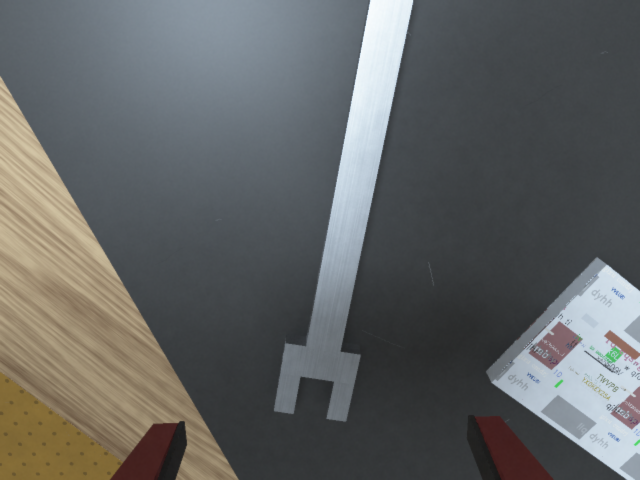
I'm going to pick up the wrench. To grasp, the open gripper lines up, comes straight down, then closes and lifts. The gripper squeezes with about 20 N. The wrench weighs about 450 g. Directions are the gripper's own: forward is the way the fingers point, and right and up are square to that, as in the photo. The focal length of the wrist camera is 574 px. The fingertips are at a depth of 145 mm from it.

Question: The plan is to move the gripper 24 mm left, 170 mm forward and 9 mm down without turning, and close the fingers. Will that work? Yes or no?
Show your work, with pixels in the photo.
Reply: Open fingertips: [211, 249] and [342, 246]
Their height above the table: 3 mm
Way in: a finger hits the wrench at [345, 245].
Answer: No

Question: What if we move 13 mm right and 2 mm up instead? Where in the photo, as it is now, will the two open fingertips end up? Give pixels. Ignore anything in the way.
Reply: [237, 424] and [520, 418]

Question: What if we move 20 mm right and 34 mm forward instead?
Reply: [276, 361] and [506, 356]

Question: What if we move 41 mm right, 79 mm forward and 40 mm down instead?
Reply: [339, 390] and [514, 386]

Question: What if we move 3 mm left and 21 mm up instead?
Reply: [167, 358] and [461, 352]

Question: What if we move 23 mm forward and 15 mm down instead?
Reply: [207, 425] and [445, 420]

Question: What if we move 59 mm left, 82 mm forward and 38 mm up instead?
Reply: [63, 207] and [256, 203]

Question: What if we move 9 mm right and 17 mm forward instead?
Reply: [230, 394] and [483, 388]
